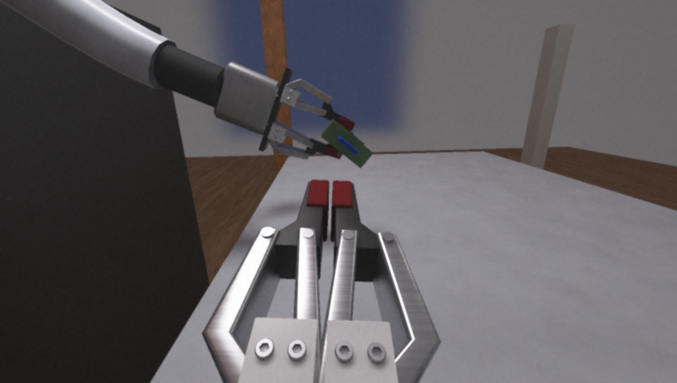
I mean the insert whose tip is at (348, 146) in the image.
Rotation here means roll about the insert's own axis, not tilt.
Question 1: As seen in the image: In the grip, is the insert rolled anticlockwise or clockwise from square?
clockwise
